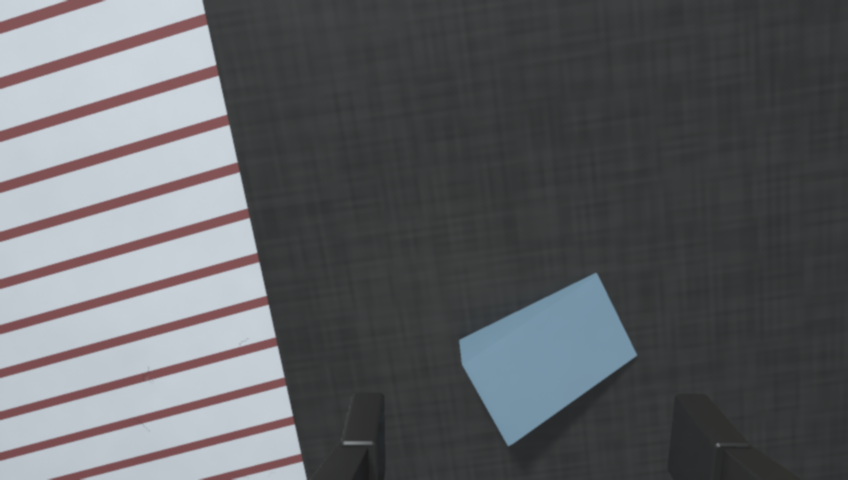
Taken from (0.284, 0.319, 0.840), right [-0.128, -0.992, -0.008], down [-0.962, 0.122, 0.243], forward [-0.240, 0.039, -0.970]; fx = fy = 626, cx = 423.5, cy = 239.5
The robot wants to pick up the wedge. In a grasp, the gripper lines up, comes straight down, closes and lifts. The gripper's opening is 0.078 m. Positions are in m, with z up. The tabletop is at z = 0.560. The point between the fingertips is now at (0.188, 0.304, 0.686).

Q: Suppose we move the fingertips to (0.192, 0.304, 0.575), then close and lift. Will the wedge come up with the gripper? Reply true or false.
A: false

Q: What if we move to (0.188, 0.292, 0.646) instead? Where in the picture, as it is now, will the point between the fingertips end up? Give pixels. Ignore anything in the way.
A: (543, 362)

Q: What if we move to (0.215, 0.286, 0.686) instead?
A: (587, 334)
